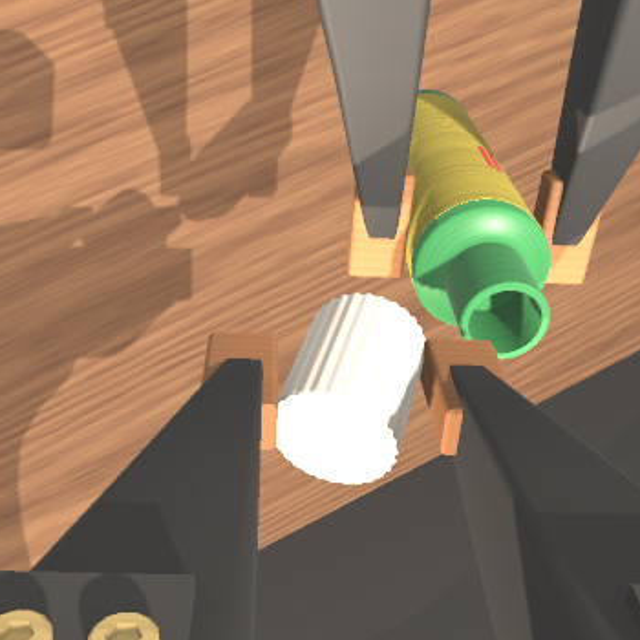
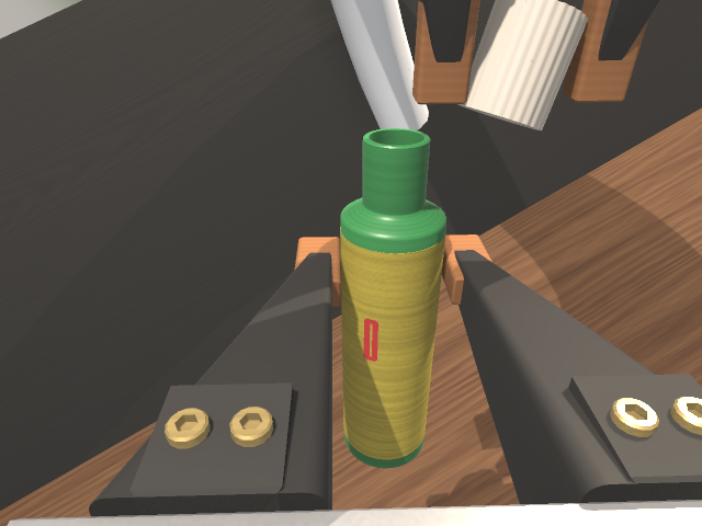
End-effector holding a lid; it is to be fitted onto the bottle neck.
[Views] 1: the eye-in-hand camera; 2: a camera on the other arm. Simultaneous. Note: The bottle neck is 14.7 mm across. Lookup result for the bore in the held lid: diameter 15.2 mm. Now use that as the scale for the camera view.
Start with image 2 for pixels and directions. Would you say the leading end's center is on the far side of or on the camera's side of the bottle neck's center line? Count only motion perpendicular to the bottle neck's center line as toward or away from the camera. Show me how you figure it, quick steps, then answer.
Image 2: leading end at (499, 117), bottle neck at (396, 137)
Image 1: leading end at (368, 340), bottle neck at (505, 322)
Let g be the gap along the axis, d the offset away from image 2's camera, and s the offset to the right in image 2
s ≈ 21.6 mm
In image 2 it looks 4.6 mm out along the axis: 0.96 g + 0.27 d - 0.03 s = 4.6
In image 1 it looks -20.6 mm across the axis (right is positive): -0.69 d - 0.73 s = -20.6
Solving: g = 3.5 mm, d = 7.0 mm
Final answer: far side
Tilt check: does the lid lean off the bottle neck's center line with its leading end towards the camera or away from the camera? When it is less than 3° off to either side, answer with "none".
towards
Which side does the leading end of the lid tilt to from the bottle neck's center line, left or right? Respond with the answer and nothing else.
left
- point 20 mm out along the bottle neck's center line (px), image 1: (537, 393)
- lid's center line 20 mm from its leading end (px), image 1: (336, 427)
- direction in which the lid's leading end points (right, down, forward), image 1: [0.30, -0.65, 0.70]
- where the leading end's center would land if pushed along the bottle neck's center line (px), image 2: (496, 132)
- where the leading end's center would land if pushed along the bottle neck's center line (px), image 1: (366, 329)
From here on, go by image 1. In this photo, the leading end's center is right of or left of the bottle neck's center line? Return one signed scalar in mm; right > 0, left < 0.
-21.8
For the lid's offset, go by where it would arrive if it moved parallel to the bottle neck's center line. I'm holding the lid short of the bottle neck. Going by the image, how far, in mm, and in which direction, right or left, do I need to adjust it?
21.8 mm, right
